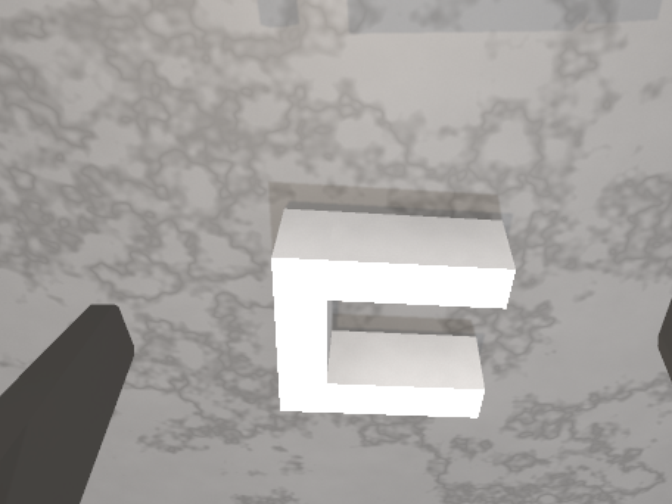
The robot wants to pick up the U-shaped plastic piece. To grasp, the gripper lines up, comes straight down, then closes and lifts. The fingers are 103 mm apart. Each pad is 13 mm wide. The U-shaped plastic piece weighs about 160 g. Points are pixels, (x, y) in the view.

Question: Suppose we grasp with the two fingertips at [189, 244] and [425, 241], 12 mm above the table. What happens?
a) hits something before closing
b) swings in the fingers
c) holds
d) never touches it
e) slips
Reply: a
